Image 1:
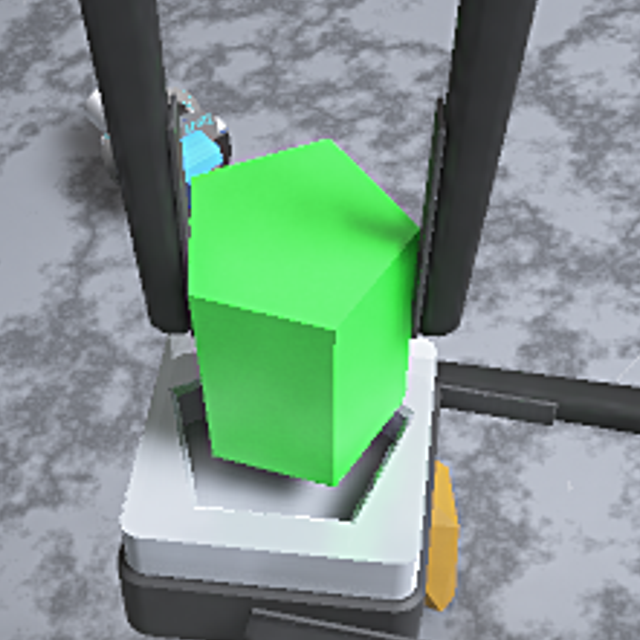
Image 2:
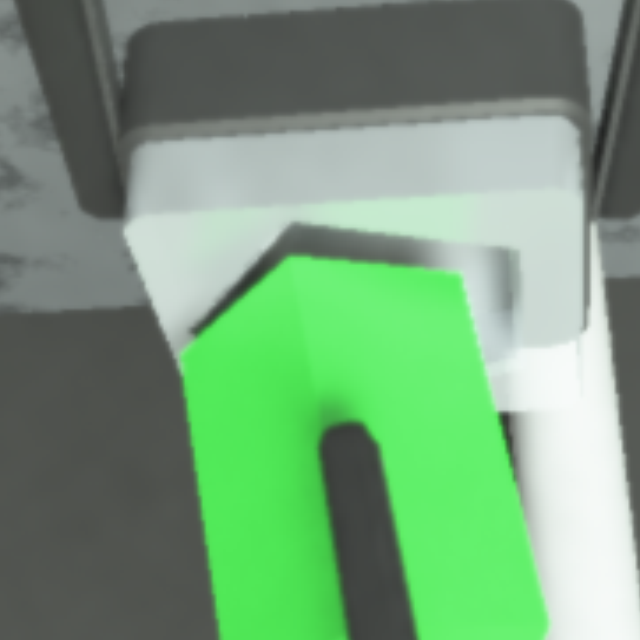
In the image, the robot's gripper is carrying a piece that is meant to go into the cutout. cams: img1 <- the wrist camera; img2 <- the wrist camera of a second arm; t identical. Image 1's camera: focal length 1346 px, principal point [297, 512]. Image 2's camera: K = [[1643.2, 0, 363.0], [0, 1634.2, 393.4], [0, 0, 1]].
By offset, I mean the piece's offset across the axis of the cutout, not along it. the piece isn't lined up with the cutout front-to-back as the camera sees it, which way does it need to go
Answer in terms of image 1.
forward, toward the camera
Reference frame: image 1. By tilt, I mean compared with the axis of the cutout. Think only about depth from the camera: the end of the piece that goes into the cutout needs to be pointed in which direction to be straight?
Toward the camera
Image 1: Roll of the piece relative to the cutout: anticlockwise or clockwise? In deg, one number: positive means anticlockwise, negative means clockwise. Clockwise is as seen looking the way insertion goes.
-10.4
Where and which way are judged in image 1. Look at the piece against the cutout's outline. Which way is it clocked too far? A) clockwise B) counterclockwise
A
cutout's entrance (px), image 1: [286, 431]
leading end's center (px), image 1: [299, 399]
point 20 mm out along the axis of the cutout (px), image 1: [286, 334]
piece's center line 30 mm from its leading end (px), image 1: [294, 274]
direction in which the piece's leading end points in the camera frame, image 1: [0.02, 0.46, 0.89]
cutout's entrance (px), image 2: [371, 321]
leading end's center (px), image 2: [330, 337]
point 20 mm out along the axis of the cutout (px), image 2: [371, 490]
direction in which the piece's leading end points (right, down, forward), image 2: [-0.18, -0.85, 0.50]
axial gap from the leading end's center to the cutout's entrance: 2.6 mm
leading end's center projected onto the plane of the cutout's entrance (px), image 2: [331, 316]
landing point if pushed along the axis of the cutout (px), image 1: [299, 411]
